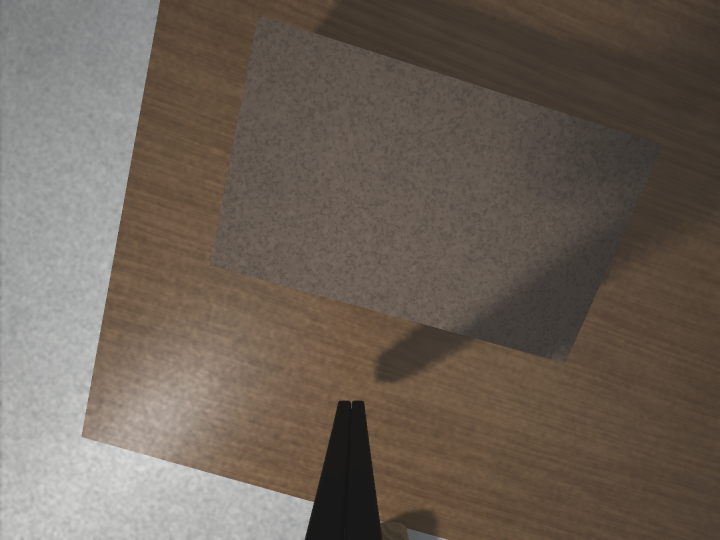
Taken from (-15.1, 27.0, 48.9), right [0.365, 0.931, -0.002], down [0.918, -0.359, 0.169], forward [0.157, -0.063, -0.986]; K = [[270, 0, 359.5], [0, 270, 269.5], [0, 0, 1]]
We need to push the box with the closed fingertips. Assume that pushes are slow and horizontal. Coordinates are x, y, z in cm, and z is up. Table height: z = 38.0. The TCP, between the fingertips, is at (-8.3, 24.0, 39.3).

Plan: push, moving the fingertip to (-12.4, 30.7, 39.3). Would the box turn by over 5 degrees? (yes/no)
yes
